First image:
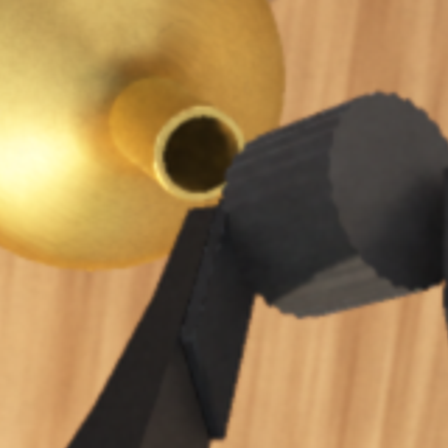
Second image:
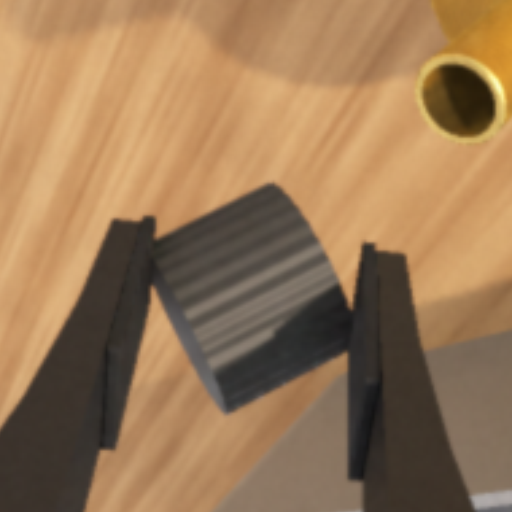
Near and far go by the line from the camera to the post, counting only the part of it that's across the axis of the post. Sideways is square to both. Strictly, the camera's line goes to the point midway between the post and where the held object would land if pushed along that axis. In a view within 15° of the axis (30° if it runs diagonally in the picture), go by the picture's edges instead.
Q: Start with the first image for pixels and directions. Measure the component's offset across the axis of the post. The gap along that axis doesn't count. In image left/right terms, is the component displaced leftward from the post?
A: Yes
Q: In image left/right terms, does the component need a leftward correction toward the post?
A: No
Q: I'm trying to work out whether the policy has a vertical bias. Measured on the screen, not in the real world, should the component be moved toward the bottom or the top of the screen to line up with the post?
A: Bottom
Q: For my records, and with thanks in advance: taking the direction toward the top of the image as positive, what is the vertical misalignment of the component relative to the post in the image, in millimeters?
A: +0.9 mm
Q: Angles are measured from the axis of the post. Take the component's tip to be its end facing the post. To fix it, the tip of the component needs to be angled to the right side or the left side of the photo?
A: It needs to be angled to the right side.
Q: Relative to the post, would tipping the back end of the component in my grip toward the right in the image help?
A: No
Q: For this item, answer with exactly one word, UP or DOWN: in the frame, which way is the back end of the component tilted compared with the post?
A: UP
